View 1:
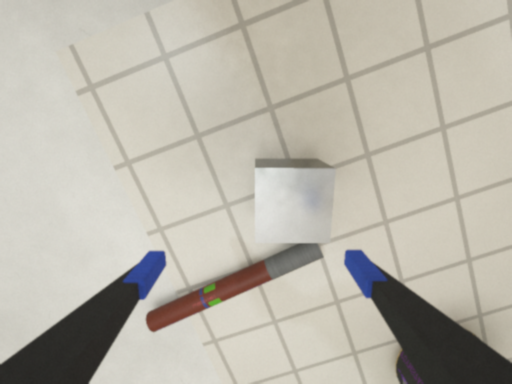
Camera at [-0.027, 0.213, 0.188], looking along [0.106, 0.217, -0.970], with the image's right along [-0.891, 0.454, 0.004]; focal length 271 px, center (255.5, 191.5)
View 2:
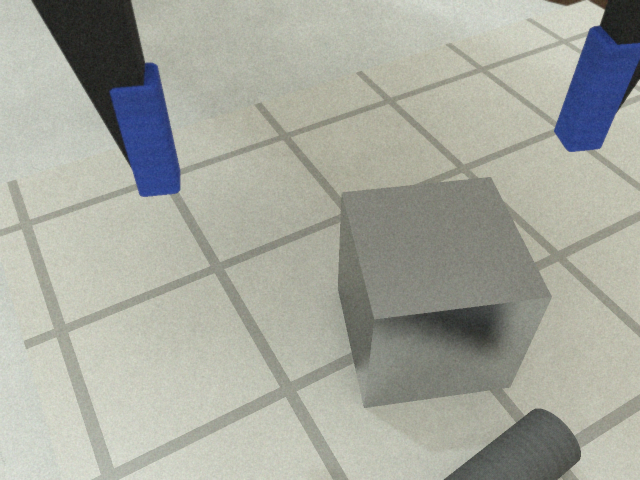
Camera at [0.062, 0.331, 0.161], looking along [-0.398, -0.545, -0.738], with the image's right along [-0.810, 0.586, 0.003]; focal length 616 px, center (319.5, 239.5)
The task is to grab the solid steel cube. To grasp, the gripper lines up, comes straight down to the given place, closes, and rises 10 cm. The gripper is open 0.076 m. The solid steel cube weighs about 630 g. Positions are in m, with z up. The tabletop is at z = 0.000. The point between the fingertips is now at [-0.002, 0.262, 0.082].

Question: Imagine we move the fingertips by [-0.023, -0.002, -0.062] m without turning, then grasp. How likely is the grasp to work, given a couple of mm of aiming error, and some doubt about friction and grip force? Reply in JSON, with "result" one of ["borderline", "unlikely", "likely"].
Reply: {"result": "likely"}

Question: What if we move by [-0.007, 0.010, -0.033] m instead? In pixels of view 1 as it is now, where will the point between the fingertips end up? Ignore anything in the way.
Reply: [274, 239]

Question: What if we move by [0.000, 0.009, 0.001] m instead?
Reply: [264, 275]

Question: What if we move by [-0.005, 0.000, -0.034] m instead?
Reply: [263, 224]

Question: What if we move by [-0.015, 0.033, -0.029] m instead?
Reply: [307, 269]
